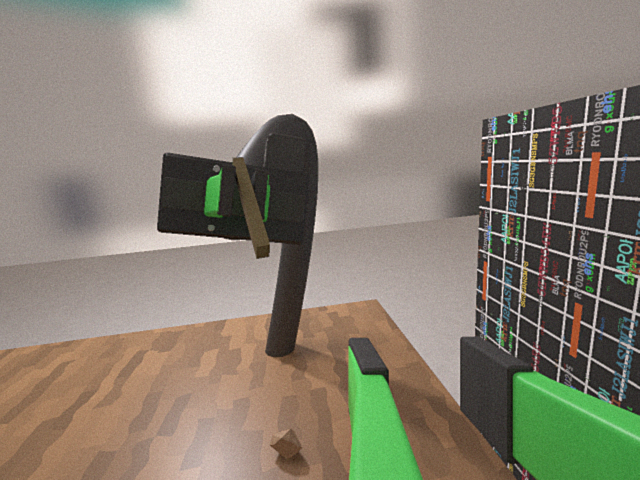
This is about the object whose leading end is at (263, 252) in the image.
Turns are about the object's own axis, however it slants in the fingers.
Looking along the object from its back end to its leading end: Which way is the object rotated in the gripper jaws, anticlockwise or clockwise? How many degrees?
Clockwise, 8 deg
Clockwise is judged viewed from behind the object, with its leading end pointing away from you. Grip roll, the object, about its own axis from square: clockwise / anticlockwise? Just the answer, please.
Clockwise
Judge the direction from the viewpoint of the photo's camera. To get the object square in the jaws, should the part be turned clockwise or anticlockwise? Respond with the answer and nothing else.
Clockwise
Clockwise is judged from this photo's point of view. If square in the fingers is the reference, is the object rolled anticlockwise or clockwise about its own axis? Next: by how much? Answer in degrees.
Anticlockwise, 8 deg
